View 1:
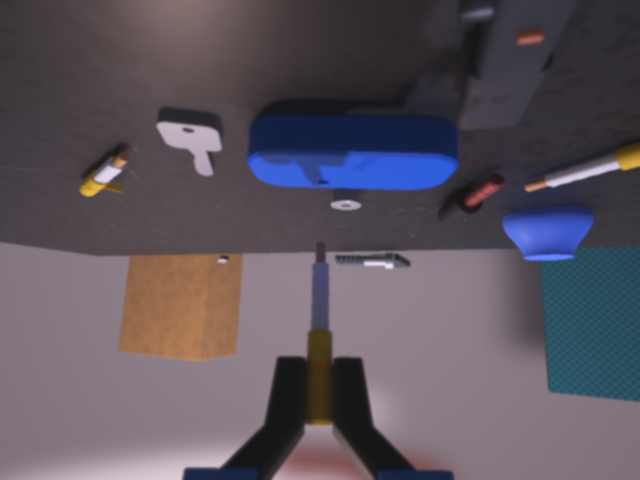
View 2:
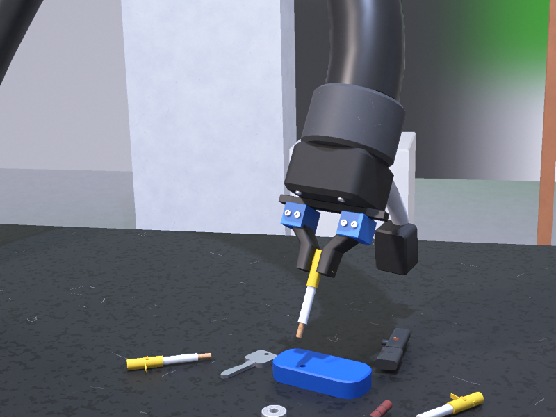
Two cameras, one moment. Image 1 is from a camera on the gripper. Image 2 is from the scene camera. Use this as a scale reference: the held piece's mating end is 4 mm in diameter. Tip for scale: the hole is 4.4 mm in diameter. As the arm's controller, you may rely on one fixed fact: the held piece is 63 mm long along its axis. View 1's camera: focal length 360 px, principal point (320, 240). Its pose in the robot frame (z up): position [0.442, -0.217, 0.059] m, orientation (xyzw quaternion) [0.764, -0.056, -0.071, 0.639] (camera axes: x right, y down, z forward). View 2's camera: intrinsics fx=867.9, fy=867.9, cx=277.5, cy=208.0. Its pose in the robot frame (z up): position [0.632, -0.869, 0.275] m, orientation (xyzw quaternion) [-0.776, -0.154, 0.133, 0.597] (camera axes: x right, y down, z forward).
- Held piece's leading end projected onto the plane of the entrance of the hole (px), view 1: (323, 186)
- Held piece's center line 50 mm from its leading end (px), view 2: (316, 268)
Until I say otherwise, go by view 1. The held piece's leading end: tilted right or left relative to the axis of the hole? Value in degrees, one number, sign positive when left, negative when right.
1
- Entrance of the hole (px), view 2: (303, 366)
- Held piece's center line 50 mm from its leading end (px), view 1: (319, 376)
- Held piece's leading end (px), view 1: (320, 244)
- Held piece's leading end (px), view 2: (298, 337)
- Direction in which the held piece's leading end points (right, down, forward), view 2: [-0.26, 0.95, -0.15]
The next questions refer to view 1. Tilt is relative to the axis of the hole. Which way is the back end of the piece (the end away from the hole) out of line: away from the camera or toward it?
Toward it
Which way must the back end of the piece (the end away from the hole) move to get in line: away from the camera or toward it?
Away from the camera
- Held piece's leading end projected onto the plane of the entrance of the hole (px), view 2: (299, 368)
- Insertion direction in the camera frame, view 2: [0.02, 0.97, 0.25]
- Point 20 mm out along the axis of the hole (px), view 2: (302, 339)
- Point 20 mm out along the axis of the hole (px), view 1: (321, 233)
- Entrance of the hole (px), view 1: (323, 182)
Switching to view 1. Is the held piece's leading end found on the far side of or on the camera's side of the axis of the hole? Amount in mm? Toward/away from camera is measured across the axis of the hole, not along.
Far side, 4.7 mm
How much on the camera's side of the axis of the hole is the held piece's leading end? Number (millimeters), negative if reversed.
-4.7
